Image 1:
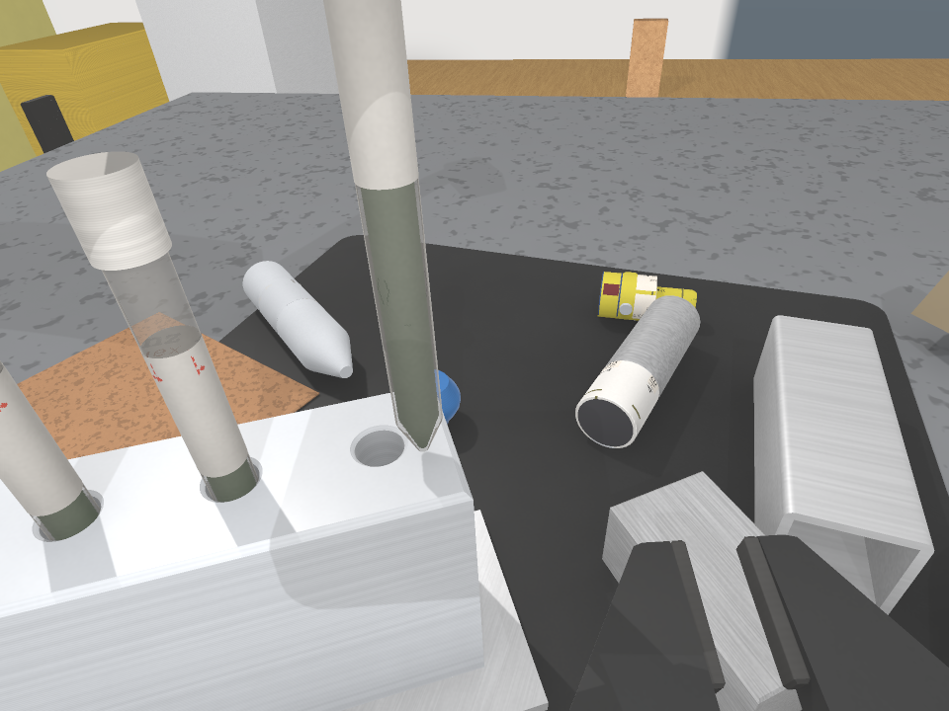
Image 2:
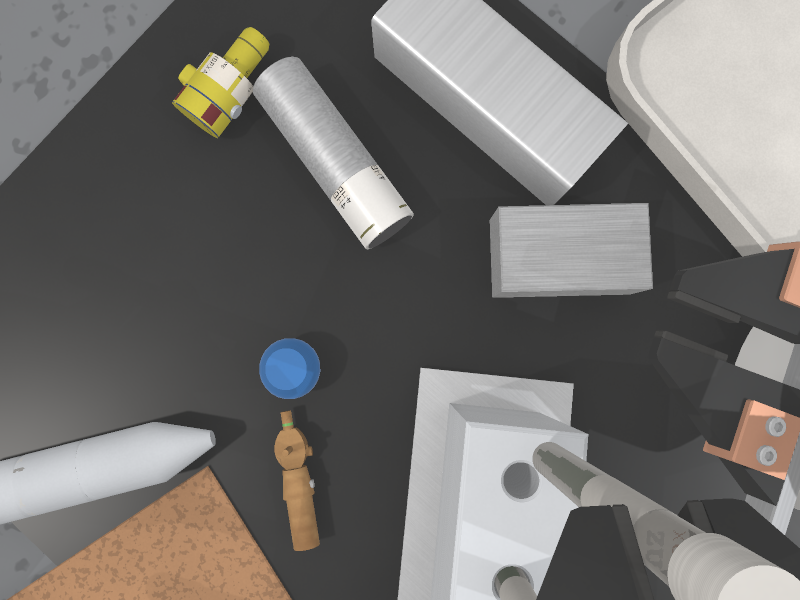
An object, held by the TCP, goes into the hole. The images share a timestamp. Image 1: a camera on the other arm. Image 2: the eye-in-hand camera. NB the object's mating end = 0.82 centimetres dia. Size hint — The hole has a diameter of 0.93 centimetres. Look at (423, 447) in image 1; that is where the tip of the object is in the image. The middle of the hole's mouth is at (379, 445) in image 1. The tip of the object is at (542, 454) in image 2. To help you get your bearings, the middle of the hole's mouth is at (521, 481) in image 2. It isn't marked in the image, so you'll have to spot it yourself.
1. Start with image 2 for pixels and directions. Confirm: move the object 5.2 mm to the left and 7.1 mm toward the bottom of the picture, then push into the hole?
Yes. It's already straight, so go ahead.
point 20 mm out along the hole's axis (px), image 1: (362, 360)
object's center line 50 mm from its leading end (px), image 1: (386, 177)
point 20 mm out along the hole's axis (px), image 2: (538, 498)
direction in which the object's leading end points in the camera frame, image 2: [0.01, 0.08, 1.00]
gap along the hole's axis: 1.3 mm
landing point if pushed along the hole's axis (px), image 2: (541, 453)
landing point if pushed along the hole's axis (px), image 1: (423, 452)
